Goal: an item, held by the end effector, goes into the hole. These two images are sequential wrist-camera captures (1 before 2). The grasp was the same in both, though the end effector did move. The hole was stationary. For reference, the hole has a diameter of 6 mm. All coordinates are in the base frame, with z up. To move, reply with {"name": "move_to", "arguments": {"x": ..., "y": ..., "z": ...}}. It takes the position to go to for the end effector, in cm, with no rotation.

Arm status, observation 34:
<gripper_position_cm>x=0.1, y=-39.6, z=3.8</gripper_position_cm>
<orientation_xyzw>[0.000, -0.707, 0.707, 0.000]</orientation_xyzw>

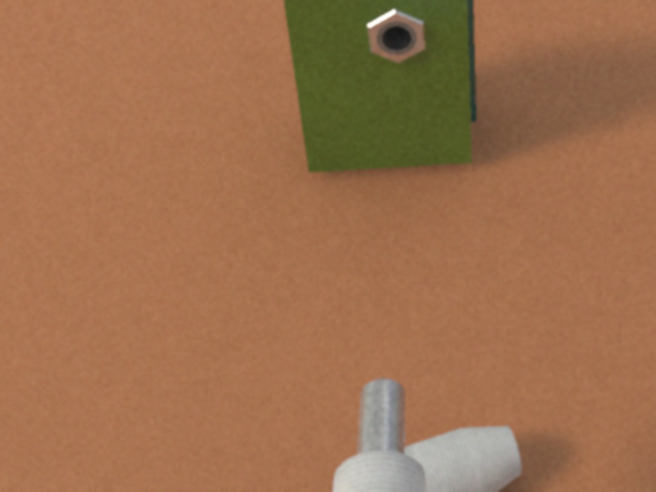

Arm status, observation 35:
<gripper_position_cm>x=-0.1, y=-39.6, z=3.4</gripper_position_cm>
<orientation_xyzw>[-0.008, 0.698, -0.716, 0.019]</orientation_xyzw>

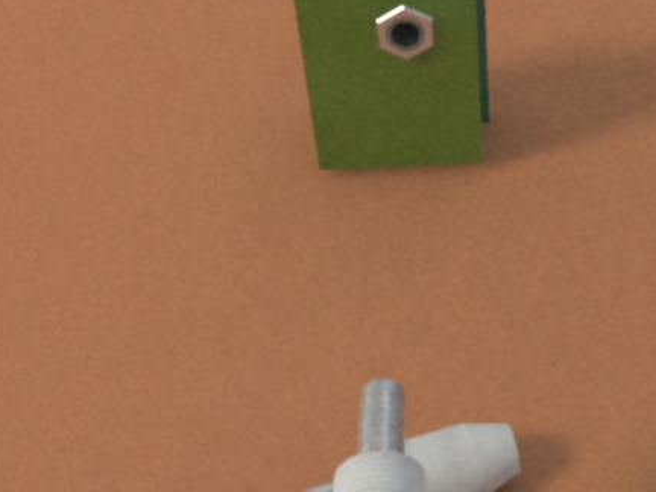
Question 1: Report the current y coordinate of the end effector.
-39.6 cm

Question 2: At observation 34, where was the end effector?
x=0.1, y=-39.6, z=3.8
